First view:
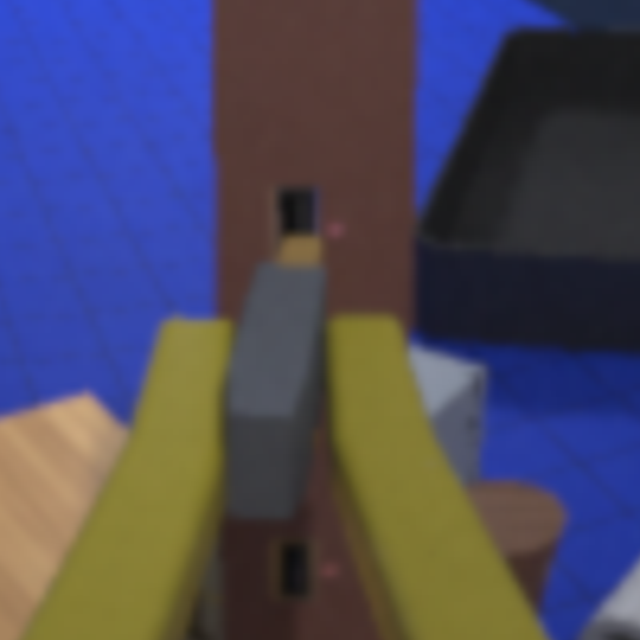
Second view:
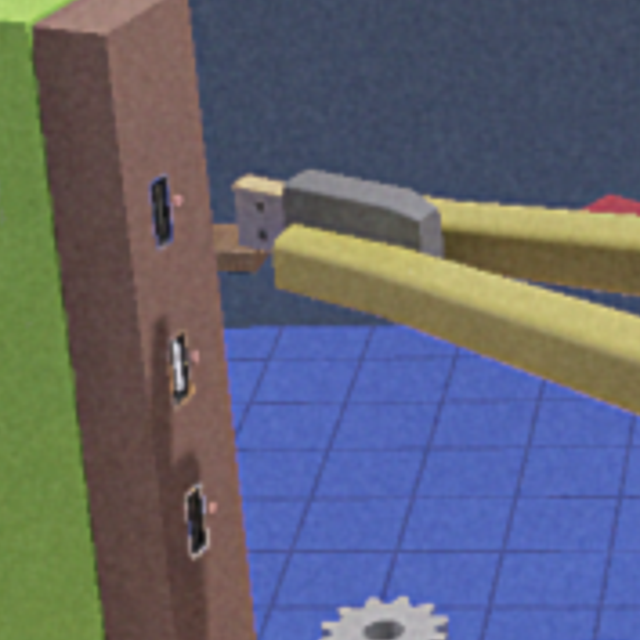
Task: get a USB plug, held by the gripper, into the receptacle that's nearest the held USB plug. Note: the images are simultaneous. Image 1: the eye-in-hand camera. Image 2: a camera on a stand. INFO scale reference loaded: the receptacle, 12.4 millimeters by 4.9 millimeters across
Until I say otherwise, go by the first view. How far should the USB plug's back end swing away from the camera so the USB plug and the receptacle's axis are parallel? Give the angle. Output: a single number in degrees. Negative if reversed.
0

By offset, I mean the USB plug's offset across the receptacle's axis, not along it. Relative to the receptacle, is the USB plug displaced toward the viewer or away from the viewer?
Toward the viewer

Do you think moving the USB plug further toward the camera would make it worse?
Yes

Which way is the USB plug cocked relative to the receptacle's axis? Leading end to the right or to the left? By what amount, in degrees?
6° right

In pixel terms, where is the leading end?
[303, 276]

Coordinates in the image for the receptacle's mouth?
[295, 229]

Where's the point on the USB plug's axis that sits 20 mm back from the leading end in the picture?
[283, 361]

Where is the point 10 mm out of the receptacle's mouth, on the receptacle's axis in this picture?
[295, 264]

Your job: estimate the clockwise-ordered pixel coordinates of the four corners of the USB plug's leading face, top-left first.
[284, 234], [321, 235], [321, 316], [284, 314]

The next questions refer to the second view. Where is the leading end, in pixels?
[243, 210]

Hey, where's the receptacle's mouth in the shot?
[161, 212]

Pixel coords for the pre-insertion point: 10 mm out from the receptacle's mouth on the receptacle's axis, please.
[208, 218]

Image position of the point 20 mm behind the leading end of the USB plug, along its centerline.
[334, 229]

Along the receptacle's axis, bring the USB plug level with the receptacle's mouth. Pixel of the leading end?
[163, 199]

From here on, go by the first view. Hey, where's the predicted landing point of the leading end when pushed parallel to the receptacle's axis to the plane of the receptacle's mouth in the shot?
[302, 215]
